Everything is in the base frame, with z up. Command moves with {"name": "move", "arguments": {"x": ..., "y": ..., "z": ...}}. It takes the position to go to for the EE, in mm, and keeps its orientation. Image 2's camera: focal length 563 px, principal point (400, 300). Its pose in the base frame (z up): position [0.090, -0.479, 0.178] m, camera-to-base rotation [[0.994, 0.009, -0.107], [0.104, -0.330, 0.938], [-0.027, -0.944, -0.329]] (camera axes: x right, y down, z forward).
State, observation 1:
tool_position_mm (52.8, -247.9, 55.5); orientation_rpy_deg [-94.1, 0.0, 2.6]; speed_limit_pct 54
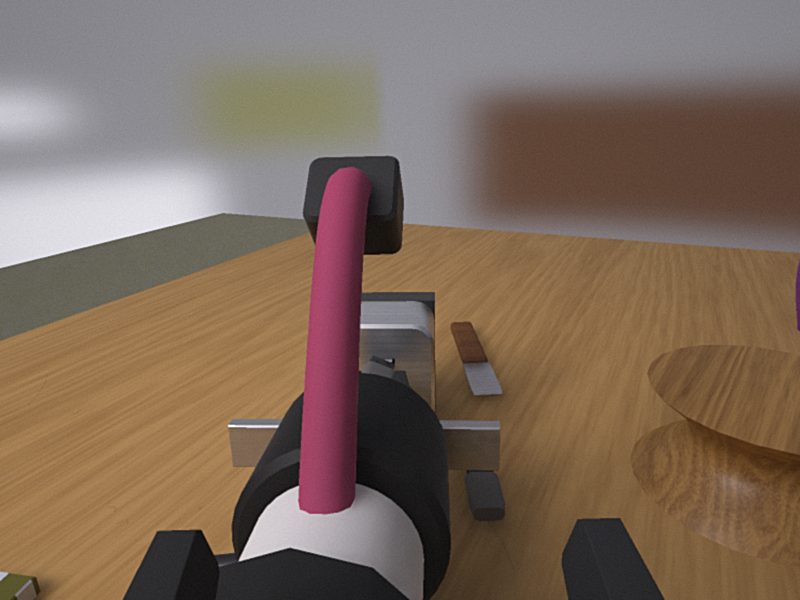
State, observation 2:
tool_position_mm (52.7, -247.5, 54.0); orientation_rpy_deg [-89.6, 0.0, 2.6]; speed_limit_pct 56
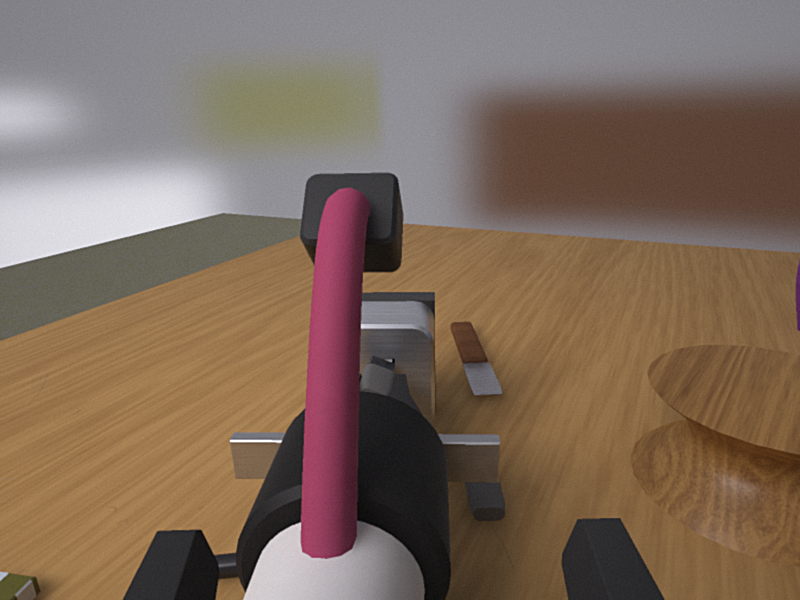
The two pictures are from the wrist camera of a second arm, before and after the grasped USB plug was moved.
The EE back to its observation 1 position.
{"name": "move", "arguments": {"x": 52.8, "y": -247.9, "z": 55.5}}
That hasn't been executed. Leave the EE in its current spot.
{"name": "move", "arguments": {"x": 52.7, "y": -247.5, "z": 54.0}}
